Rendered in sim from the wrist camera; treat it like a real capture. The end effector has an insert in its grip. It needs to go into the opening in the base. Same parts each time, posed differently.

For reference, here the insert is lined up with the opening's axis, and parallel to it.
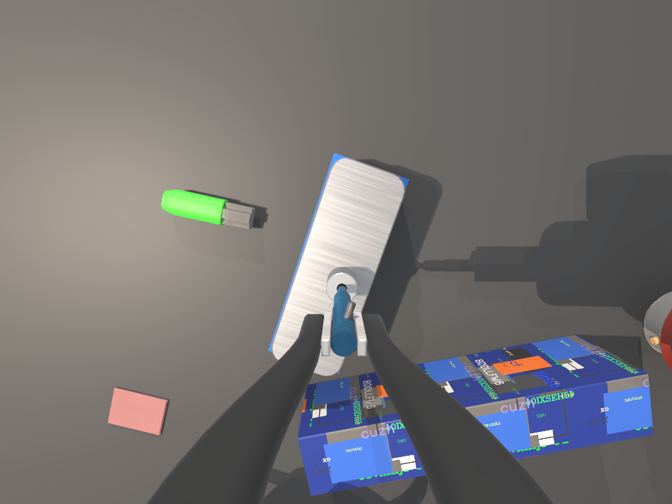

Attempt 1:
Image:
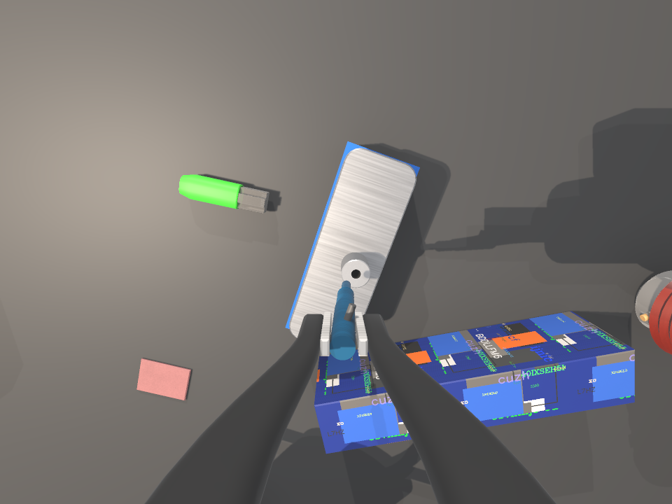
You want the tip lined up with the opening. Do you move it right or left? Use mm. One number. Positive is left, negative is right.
-4.6
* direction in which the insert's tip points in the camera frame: [0.04, -0.19, 0.98]
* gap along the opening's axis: 14.0 mm

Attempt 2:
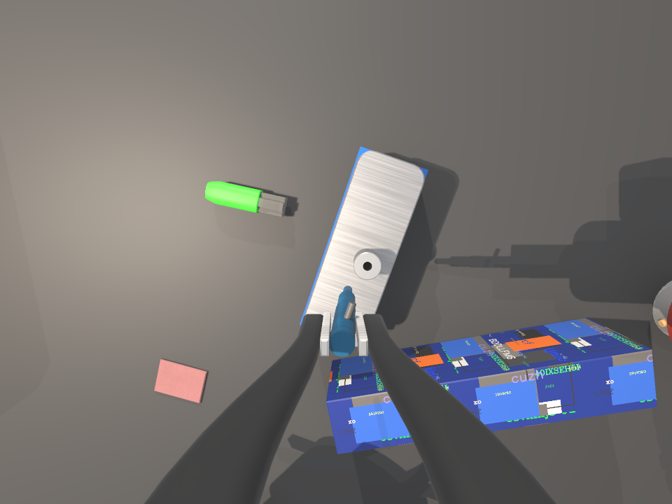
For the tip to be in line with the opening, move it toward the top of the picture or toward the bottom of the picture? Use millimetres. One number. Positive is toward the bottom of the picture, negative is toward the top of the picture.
-5.9
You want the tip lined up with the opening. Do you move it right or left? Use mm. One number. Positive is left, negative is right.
-8.6
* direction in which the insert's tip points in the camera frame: [0.05, -0.13, 0.99]
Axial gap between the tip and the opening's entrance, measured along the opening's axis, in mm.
Can't tell exactly from nearly end-on: probably 13 to 30 mm. A look from the side would settle it.

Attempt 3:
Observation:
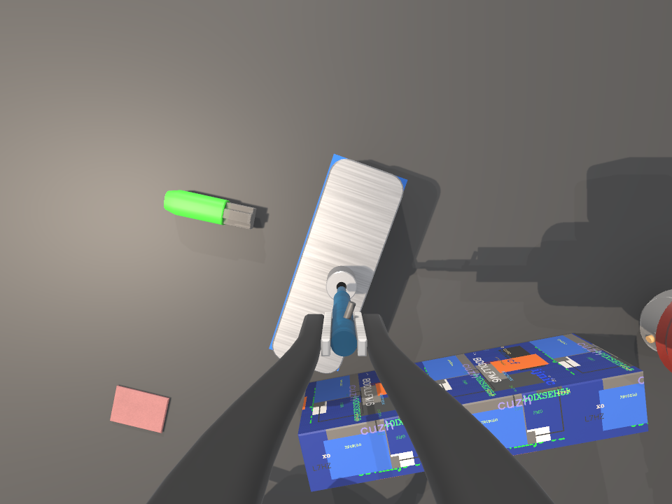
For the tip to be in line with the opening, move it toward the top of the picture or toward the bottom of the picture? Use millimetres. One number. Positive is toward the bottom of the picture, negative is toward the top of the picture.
-0.2
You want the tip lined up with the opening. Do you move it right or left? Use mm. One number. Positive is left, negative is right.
0.0
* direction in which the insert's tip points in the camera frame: [0.00, -0.13, 0.99]
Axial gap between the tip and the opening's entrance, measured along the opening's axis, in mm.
Can't tell exactly from nearly end-on: probably 0 to 13 mm. A look from the side would settle it.

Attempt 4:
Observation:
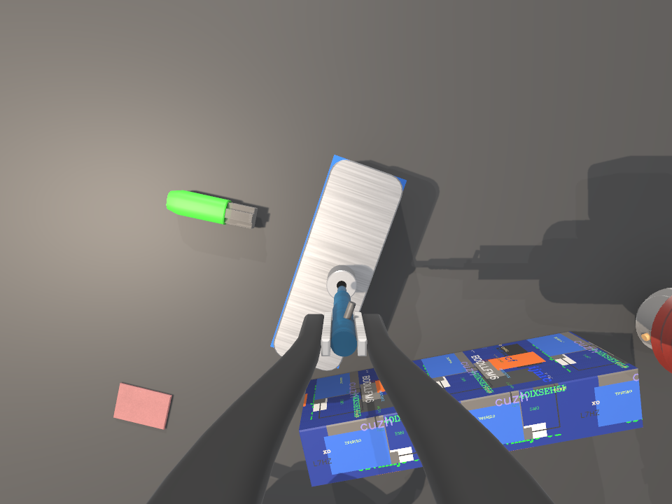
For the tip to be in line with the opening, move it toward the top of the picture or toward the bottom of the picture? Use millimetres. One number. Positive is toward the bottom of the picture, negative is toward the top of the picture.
0.0
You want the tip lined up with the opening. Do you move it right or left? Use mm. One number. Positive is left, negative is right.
0.0
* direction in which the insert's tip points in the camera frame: [0.00, -0.13, 0.99]
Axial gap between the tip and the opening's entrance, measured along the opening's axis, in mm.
Can't tell exactly from nearly end-on: probably 0 to 15 mm. A look from the side would settle it.

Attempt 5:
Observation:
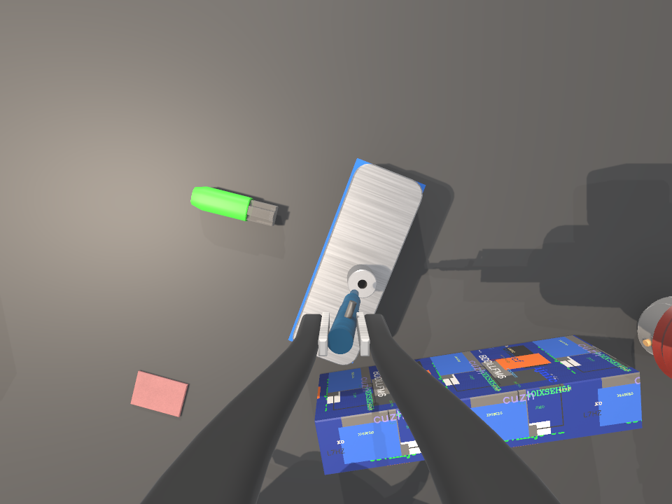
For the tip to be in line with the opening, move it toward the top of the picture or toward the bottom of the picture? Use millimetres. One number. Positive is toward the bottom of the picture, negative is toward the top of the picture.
-0.2
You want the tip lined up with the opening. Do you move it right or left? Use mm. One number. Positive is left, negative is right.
-4.3
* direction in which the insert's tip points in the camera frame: [0.11, -0.09, 0.99]
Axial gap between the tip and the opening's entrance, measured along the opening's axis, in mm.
Can't tell exactly from nearly end-on: probably 7 to 23 mm. A look from the side would settle it.

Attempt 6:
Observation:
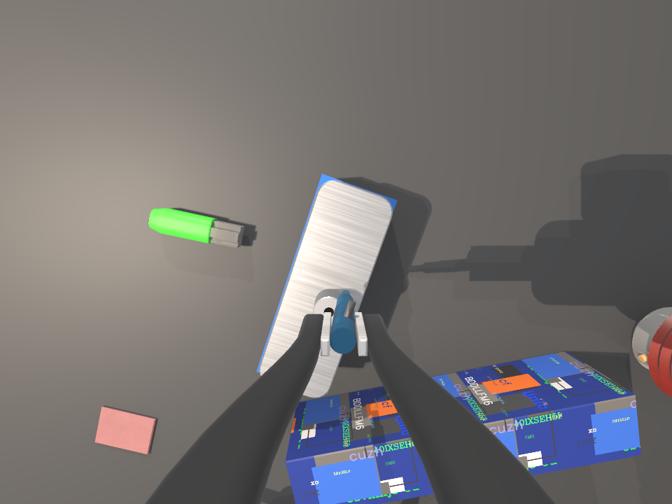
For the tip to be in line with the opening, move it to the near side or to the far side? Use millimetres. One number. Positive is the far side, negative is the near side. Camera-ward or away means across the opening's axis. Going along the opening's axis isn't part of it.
7.7
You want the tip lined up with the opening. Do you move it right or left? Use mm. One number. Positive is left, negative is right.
7.0
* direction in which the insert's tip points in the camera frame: [0.03, -0.09, 1.00]
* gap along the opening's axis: 0.9 mm

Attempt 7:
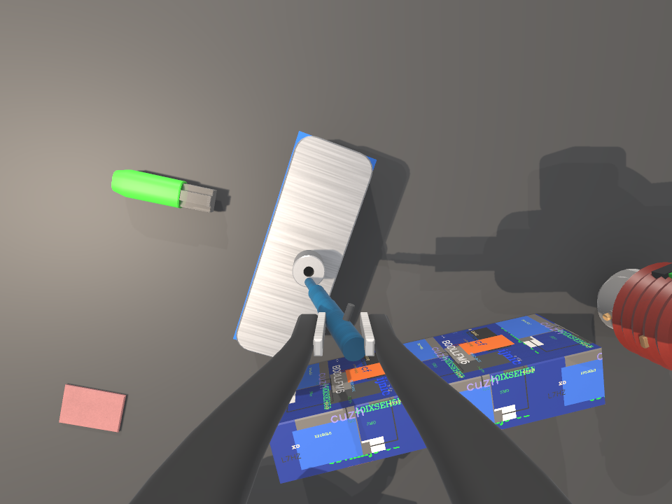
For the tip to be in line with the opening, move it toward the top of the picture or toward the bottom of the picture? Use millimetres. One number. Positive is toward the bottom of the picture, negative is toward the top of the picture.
-3.9
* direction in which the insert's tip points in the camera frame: [-0.29, -0.23, 0.93]
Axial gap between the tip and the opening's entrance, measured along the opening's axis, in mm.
Can't tell exactly from nearly end-on: probably 0 to 8 mm. A look from the side would settle it.
